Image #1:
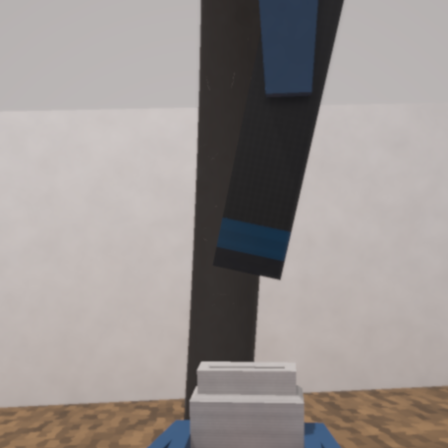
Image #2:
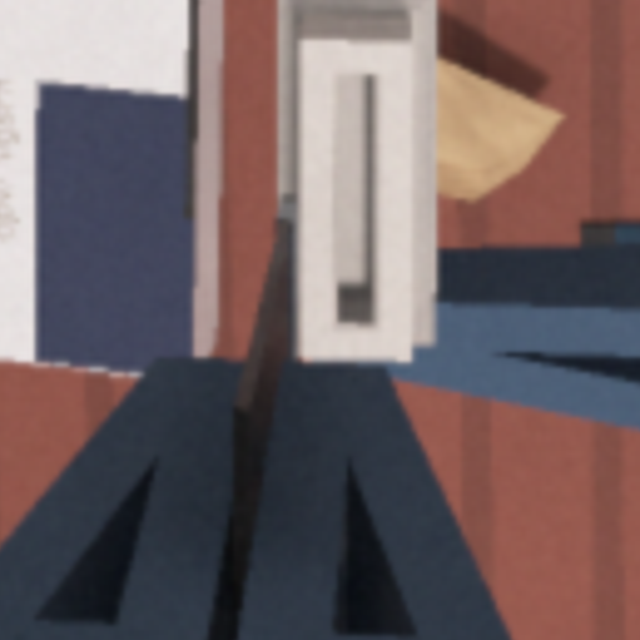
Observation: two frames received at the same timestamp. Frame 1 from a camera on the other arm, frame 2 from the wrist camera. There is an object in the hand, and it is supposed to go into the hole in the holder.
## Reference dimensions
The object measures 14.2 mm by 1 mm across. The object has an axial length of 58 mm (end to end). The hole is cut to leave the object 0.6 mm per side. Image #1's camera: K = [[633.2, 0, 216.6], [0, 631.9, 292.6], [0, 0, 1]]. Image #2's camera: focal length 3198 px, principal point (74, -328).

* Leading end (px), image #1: (246, 272)
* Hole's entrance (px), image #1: (247, 366)
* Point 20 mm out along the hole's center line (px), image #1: (245, 269)
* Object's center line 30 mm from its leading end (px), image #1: (278, 124)
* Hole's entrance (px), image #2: (355, 202)
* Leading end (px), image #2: (290, 327)
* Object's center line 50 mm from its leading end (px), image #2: (250, 556)
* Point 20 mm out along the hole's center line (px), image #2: (349, 335)
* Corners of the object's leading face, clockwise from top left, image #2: (282, 193), (300, 193), (299, 462), (280, 461)
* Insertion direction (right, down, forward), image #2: [0.10, -0.19, 0.98]
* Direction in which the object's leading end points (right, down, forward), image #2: [0.10, 0.03, 0.99]
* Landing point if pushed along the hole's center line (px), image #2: (302, 201)
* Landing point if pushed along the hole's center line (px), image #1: (247, 362)
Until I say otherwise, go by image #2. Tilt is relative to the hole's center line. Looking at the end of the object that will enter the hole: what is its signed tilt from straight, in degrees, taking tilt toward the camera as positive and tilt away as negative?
-13°
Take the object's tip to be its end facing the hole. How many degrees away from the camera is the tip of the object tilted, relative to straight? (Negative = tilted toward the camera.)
13°
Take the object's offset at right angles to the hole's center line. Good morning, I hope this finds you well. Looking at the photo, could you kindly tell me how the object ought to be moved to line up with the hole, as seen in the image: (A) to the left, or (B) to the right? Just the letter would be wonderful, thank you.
B
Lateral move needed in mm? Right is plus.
3.1 mm
